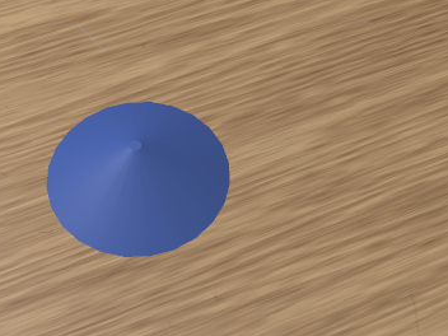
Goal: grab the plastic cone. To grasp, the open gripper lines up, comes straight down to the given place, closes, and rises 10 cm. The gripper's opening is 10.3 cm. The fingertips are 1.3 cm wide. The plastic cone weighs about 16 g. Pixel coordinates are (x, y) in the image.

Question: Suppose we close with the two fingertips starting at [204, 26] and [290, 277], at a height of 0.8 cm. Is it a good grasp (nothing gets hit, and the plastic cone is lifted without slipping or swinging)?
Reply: No
